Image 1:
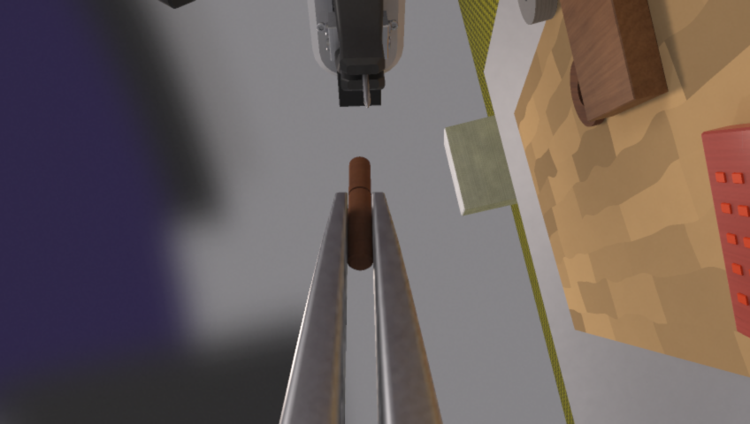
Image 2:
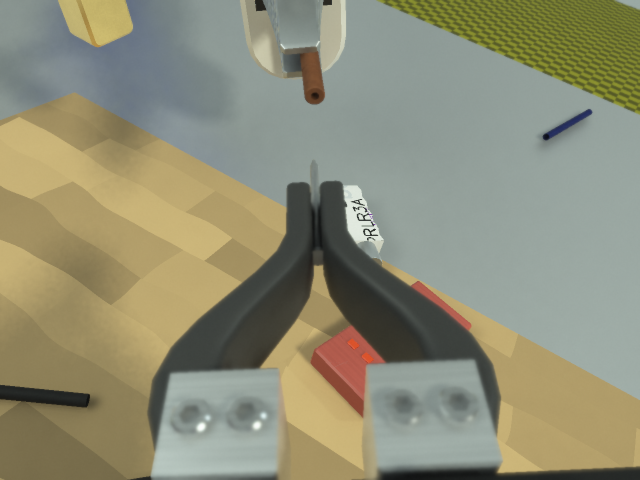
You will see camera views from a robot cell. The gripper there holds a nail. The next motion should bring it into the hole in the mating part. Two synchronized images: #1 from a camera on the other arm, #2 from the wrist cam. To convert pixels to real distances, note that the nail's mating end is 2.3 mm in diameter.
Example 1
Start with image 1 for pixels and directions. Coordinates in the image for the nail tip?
(367, 107)
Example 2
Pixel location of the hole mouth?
(359, 164)
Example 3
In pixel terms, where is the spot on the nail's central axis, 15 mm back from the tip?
(365, 84)
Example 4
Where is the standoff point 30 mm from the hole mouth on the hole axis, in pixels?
(359, 111)
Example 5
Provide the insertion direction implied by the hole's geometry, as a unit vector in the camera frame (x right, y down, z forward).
[0.03, 0.69, -0.72]
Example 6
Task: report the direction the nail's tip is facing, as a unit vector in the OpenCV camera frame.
[0.06, 0.72, -0.69]
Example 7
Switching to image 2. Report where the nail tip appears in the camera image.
(313, 159)
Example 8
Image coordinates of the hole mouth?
(314, 96)
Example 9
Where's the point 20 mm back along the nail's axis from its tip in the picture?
(315, 205)
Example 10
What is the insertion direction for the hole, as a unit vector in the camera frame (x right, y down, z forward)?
[-0.08, -0.71, 0.70]
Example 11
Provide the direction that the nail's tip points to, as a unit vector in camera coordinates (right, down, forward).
[-0.03, -0.69, 0.72]
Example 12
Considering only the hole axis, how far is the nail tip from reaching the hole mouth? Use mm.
28 mm
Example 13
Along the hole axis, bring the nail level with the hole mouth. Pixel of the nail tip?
(307, 105)
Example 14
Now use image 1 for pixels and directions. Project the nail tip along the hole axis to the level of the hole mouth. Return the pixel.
(369, 157)
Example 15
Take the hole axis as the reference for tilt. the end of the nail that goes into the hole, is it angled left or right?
right
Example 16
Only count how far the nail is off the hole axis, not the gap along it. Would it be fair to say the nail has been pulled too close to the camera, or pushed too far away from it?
pulled
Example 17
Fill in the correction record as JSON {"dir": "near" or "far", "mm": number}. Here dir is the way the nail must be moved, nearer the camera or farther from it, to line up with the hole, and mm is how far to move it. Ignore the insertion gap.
{"dir": "far", "mm": 2}
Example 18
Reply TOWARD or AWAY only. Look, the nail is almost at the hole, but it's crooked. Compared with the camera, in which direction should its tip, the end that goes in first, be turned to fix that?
TOWARD
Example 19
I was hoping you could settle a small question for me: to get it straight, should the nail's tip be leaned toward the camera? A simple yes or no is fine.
Yes
